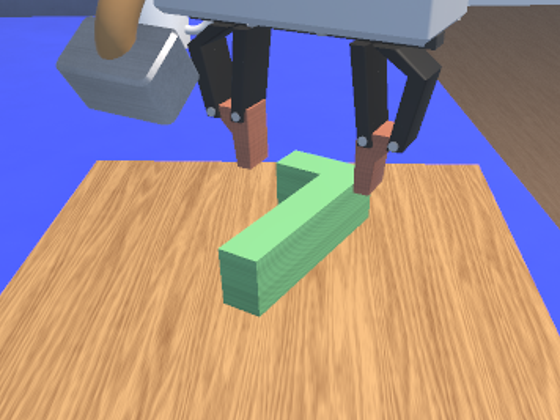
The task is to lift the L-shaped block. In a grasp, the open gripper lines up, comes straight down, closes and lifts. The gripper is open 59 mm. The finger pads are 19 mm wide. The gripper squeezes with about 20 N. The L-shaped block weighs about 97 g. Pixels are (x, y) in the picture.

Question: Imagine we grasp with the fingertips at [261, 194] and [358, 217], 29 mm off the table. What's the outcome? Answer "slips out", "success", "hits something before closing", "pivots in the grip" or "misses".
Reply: success
